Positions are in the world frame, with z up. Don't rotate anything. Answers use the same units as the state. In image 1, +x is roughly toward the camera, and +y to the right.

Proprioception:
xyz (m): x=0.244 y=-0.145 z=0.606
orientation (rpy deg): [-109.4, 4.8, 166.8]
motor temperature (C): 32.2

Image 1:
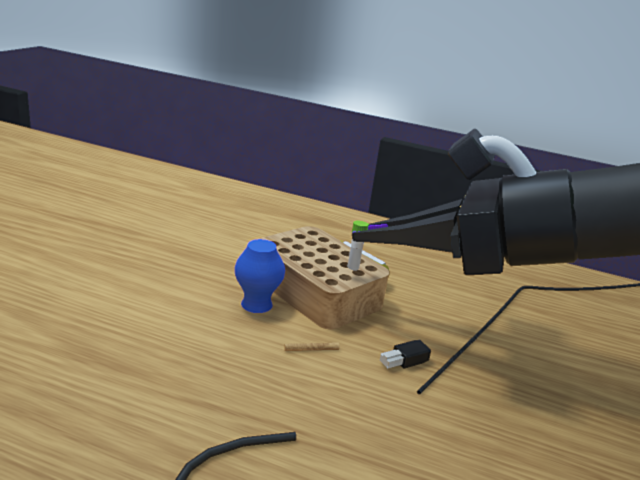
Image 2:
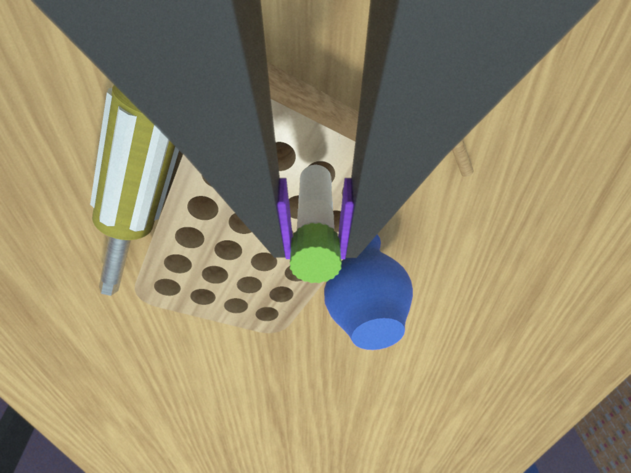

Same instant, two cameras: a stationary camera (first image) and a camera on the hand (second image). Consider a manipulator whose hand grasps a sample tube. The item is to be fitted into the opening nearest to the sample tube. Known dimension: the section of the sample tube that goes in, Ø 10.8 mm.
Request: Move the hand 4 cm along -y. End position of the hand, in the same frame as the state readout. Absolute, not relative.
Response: x=0.244 y=-0.185 z=0.606
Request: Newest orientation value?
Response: [-109.4, 4.8, 166.8]
